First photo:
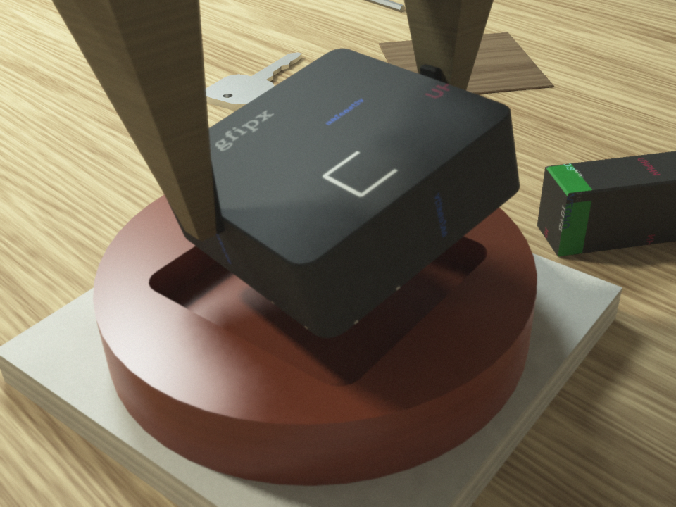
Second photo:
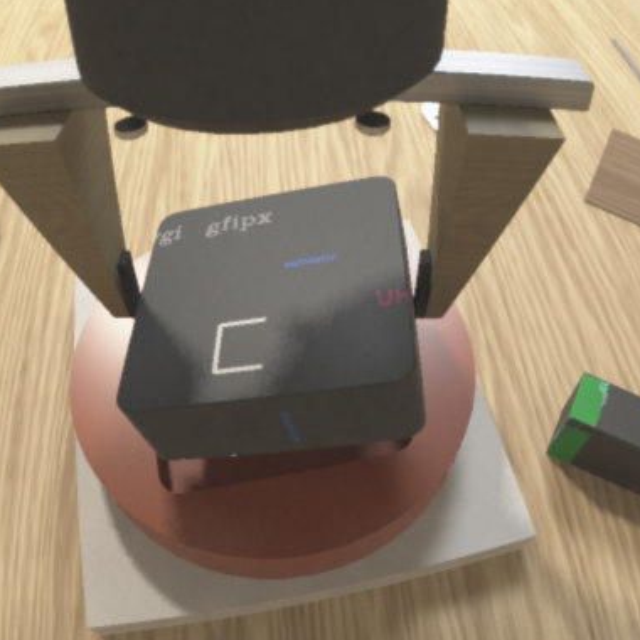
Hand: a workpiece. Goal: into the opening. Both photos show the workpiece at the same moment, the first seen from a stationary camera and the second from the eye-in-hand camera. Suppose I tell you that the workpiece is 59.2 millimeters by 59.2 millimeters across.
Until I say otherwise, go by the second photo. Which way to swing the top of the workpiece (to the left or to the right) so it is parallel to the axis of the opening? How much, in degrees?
Right, 12°

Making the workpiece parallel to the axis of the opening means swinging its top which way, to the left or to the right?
Right

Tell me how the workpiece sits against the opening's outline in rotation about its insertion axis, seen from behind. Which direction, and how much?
Clockwise, 13 degrees

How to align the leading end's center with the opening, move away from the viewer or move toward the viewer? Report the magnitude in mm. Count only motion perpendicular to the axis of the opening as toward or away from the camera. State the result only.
Away, 3.1 mm

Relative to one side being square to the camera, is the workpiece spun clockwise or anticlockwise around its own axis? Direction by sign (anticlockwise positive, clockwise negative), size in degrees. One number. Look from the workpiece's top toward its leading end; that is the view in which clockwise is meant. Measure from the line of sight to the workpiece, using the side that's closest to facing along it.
-20

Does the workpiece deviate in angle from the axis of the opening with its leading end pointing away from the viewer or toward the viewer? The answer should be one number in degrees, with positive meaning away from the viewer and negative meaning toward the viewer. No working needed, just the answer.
-5

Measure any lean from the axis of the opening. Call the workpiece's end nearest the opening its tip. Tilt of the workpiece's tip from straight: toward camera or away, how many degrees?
Toward, 5°

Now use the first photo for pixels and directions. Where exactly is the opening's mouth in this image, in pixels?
[320, 265]

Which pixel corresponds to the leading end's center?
[345, 210]

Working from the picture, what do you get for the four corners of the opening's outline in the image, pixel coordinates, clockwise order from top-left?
[139, 282], [304, 174], [495, 248], [344, 394]

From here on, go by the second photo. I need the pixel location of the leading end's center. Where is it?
[289, 340]

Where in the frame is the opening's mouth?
[267, 364]

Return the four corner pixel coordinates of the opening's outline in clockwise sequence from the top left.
[142, 293], [354, 257], [418, 447], [160, 497]

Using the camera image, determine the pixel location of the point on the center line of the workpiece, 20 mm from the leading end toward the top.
[264, 282]

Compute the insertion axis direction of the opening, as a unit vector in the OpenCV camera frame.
[0.00, 0.62, 0.79]

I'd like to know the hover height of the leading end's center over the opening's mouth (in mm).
14.3 mm

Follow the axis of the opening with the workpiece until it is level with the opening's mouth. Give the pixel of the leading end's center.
[291, 373]

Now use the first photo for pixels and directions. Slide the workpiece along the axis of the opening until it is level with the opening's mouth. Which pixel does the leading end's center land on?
[346, 260]
